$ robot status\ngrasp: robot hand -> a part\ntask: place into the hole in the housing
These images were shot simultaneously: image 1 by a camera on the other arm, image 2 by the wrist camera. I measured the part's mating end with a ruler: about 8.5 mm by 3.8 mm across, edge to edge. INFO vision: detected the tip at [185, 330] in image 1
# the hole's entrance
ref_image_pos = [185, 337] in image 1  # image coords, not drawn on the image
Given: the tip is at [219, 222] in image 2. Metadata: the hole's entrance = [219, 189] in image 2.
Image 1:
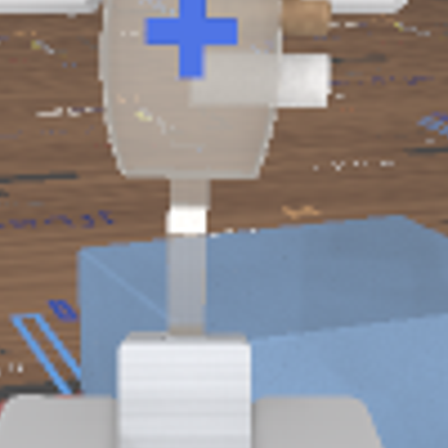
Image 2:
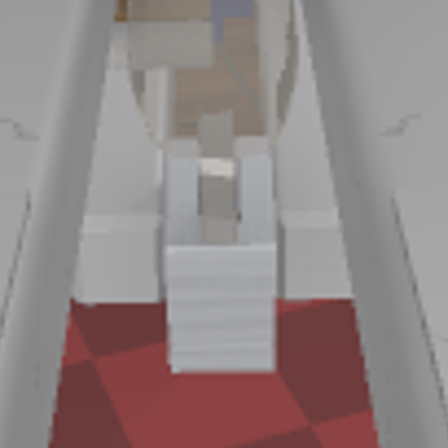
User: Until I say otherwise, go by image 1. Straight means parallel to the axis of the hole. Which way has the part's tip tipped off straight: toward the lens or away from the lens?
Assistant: Away from the lens, by 5°.

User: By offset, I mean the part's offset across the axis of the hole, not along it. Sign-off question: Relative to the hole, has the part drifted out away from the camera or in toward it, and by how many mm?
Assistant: Out away from the camera, 5.5 mm
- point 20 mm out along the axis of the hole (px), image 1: [187, 139]
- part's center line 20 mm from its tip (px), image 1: [189, 137]
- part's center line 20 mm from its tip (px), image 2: [214, 86]
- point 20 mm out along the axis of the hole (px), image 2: [216, 66]
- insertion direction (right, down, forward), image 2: [0.02, 0.80, 0.59]
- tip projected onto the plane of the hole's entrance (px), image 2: [219, 225]
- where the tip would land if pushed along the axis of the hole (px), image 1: [185, 334]

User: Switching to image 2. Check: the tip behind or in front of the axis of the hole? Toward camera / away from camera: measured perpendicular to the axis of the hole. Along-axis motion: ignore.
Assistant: in front

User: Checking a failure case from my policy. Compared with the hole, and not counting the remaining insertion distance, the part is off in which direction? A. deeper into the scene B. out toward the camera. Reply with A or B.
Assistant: B
